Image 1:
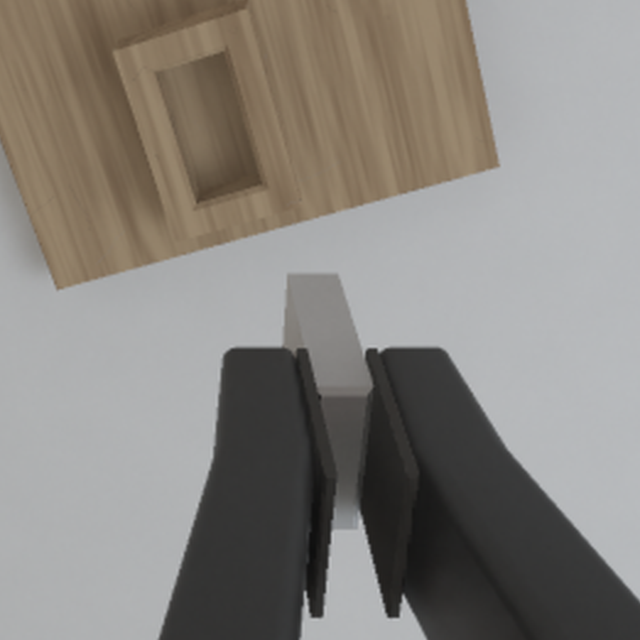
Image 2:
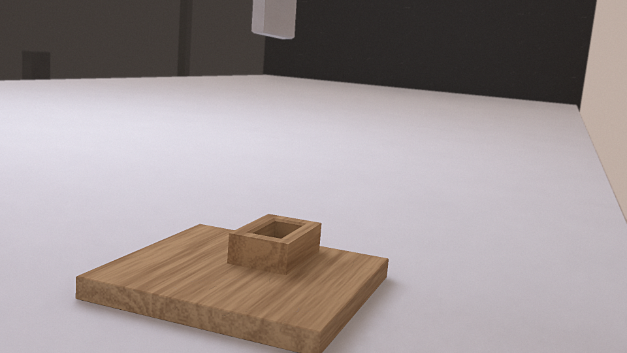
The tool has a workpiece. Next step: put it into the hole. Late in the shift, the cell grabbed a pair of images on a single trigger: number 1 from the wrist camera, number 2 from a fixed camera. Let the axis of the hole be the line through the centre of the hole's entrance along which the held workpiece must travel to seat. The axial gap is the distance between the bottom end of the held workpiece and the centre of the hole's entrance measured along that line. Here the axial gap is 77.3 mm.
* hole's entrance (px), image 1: (209, 130)
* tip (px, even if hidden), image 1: (306, 337)
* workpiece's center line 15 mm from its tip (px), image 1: (320, 395)
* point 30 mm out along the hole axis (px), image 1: (203, 178)
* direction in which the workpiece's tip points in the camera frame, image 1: [0.00, -0.52, 0.85]
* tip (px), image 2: (273, 36)
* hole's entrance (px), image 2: (277, 227)
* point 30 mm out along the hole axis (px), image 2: (282, 156)
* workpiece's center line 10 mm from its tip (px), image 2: (274, 11)
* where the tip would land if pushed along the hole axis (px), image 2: (261, 217)
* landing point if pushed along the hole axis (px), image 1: (292, 169)
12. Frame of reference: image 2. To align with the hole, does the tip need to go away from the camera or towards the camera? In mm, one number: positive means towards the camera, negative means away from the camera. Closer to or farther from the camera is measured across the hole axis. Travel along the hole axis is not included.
15.6
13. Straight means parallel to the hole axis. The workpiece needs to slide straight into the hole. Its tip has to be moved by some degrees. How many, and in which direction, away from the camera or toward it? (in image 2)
6 degrees, away from the camera.
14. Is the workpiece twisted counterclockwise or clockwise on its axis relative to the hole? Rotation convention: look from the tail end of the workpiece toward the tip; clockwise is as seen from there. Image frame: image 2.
clockwise
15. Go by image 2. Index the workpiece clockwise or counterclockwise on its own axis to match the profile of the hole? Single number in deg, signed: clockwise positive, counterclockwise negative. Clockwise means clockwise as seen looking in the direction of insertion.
-18
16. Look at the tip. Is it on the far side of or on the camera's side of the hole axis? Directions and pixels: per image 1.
far side
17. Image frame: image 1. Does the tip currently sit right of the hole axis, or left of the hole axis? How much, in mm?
15.6 mm right
